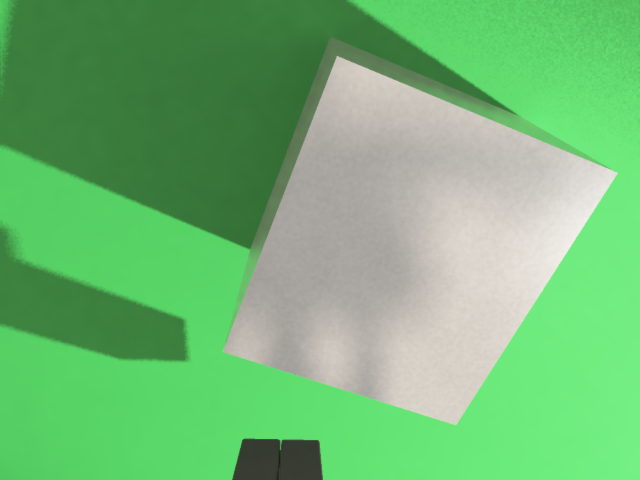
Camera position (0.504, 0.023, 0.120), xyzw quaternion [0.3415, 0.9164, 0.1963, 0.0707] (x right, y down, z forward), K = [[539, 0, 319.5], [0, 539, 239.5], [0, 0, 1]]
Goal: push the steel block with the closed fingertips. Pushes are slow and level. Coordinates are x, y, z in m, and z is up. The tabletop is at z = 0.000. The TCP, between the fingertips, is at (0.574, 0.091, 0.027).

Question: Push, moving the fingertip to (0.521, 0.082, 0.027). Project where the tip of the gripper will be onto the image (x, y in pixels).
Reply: (443, 305)

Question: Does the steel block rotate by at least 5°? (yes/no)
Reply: yes

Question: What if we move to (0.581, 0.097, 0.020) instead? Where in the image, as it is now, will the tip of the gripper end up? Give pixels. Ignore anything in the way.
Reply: (277, 468)
